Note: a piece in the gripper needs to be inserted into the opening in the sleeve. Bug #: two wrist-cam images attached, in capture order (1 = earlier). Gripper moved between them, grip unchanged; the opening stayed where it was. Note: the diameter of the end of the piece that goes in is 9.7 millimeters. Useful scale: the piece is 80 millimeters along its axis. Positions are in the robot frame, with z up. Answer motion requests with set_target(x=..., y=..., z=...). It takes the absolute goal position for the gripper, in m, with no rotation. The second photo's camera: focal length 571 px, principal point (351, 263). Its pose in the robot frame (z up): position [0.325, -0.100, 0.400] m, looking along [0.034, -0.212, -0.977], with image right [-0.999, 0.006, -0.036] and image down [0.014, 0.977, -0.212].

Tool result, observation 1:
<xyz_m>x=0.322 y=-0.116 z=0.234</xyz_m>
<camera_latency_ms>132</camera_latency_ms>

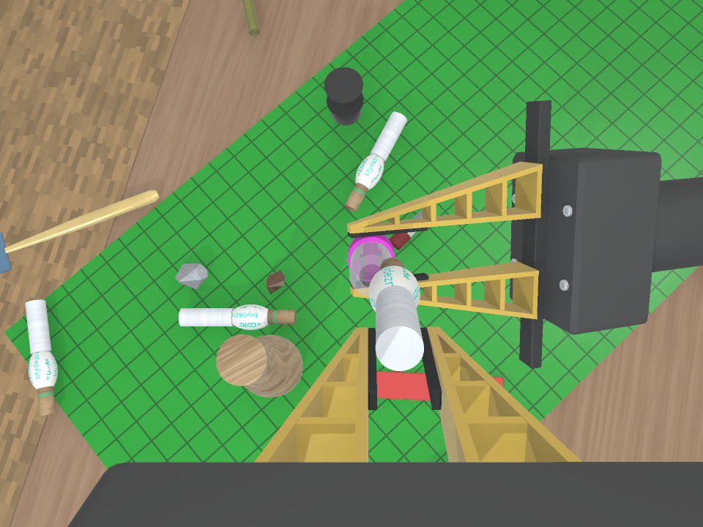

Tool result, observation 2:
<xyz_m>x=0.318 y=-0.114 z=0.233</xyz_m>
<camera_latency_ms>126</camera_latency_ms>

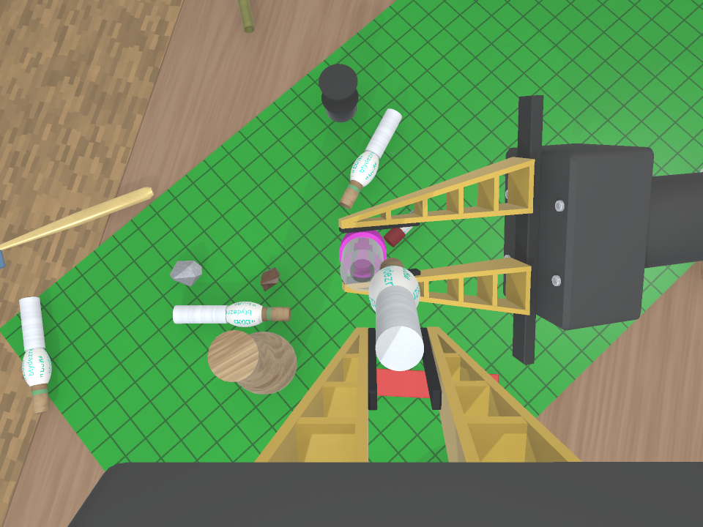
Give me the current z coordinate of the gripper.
0.233 m

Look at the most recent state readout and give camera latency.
126 ms

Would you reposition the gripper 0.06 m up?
set_target(x=0.318, y=-0.114, z=0.293)
